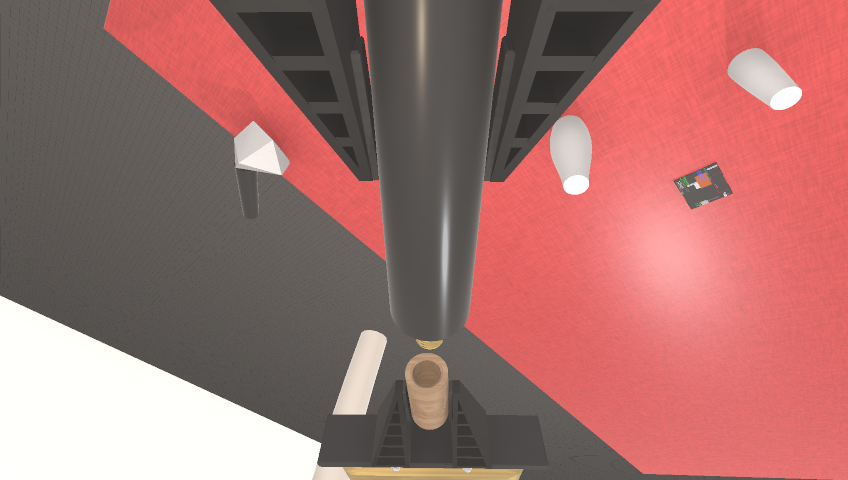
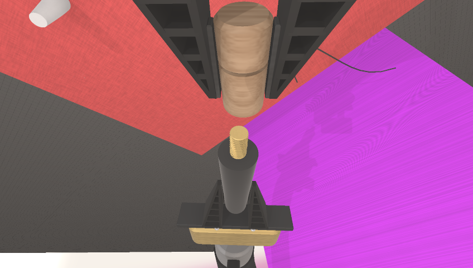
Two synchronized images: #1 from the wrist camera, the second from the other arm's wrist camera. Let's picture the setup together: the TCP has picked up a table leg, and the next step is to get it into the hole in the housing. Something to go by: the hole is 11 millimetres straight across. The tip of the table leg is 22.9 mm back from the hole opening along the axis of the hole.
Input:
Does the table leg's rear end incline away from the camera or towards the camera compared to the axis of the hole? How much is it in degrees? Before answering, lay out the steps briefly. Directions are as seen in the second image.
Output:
Tip at (239, 132)
50 mm back along its center line: (237, 176)
If it were straight, that would be at (240, 171)
The difference has a component of 4.7 px towards the camera
At about 1.31 px/mm, that's 4.7 / 1.31 = 3.6 mm
Its rear end leans asin(3.6 / 50) = 4° that way, so its tip points away from the camera
Answer: Towards, 4°
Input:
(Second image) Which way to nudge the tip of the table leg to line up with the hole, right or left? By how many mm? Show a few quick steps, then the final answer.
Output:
Tip at (239, 132), hole at (243, 102)
Gap along the axis ≈ 22.9 mm
Pushed straight in, it lands at (238, 101)
Its miss has a component of 4.9 px left
Scale that way ≈ 2.4 px/mm
Offset = 4.9 / 2.4 = 2.0 mm
Answer: Right, 2.0 mm
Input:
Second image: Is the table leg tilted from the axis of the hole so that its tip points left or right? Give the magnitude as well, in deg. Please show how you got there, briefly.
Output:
Tip at (239, 132)
50 mm back along its center line: (237, 176)
If it were straight, that would be at (240, 171)
The difference has a component of 3.2 px left
At about 1.39 px/mm, that's 3.2 / 1.39 = 2.3 mm
Its rear end leans asin(2.3 / 50) = 3° that way, so its tip points right
Answer: Right, 3°
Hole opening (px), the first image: (426, 372)
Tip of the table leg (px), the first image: (429, 336)
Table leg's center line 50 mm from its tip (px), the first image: (430, 230)
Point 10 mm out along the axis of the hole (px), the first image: (425, 358)
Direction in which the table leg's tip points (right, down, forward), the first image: [0.01, 0.70, 0.71]
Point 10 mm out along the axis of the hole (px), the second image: (243, 117)
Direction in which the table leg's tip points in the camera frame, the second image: [0.02, -0.62, -0.78]
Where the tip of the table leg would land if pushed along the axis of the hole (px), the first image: (431, 370)
